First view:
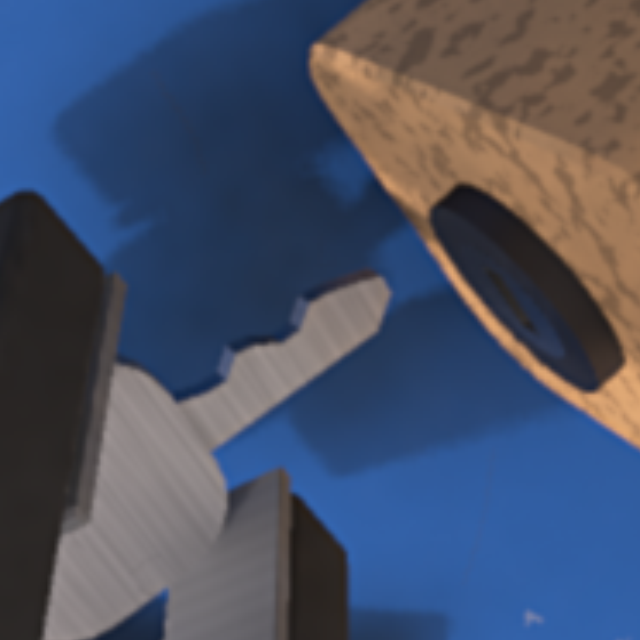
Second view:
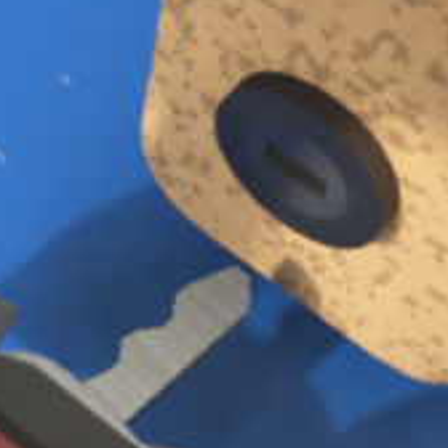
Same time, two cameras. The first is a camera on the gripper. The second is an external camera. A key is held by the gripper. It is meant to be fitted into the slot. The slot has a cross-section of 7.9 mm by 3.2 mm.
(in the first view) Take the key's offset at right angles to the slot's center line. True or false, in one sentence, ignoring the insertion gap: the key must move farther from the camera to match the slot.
False, it must not move farther from the camera.
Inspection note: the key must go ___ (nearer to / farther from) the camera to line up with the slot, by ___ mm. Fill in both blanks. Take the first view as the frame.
Nearer to, 14 mm
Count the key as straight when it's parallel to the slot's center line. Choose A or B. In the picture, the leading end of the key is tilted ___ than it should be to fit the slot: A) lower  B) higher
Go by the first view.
A
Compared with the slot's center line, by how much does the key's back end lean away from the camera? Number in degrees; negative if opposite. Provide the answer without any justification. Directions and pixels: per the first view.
-1
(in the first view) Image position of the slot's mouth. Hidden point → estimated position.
[512, 301]
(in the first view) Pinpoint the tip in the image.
[380, 280]
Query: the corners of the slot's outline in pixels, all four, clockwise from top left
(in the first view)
[481, 264], [500, 275], [541, 337], [523, 325]
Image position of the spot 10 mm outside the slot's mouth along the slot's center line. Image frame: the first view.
[428, 376]
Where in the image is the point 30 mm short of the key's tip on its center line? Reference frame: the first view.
[124, 466]
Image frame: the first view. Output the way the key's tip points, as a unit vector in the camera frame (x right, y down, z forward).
[0.81, -0.59, 0.03]
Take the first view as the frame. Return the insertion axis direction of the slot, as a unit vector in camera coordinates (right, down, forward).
[0.75, -0.67, 0.01]
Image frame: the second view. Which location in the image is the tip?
[241, 277]
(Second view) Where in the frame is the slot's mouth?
[296, 170]
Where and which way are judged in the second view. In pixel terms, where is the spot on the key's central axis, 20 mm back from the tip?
[114, 390]
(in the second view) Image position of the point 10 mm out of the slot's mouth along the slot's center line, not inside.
[239, 231]
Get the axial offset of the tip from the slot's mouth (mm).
5 mm
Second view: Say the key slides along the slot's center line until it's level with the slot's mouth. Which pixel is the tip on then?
[270, 246]
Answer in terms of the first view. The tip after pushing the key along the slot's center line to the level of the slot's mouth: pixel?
[421, 244]
